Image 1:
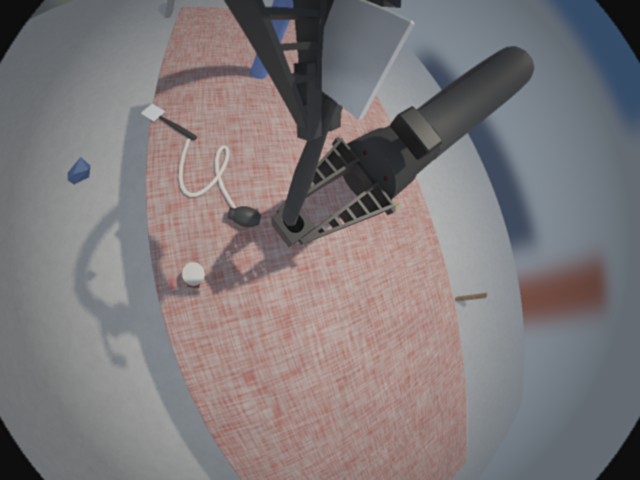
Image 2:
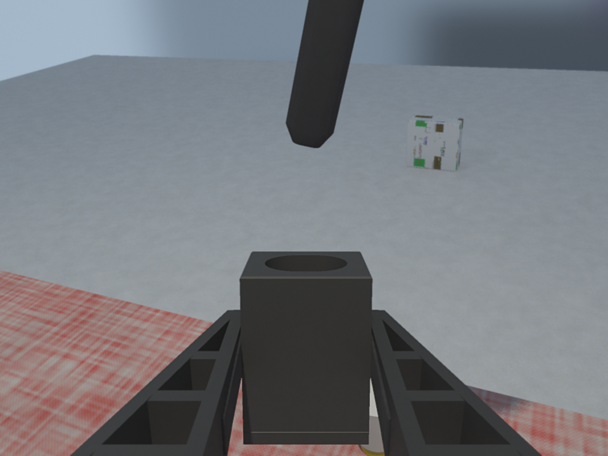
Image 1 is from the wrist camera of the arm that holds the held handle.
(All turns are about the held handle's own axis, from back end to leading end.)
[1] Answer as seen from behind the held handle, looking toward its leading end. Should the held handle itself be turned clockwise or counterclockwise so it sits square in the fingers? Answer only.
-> Counterclockwise
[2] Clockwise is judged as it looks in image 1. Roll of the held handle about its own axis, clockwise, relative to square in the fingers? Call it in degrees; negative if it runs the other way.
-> 8
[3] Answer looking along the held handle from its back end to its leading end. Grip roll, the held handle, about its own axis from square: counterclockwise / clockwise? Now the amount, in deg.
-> 8° clockwise
